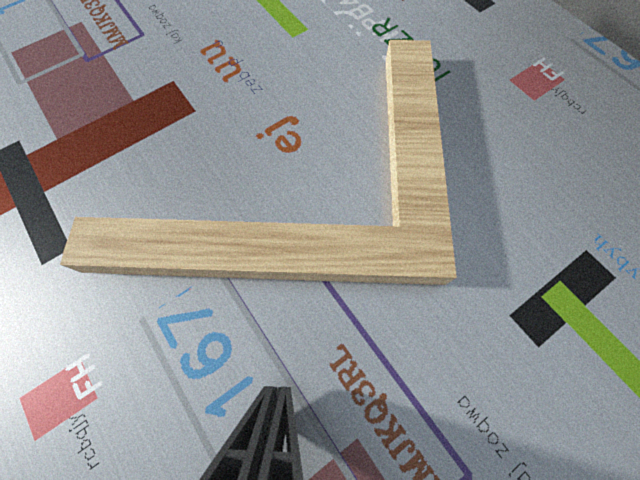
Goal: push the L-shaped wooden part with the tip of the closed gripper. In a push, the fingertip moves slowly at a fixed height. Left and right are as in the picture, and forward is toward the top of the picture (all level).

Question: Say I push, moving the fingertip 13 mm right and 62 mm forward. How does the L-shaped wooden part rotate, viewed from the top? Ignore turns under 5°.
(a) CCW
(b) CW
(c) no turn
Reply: c

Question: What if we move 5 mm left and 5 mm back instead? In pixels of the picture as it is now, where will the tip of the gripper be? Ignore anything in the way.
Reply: (262, 423)

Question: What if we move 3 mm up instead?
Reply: (276, 406)

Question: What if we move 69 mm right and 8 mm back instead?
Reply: (491, 433)
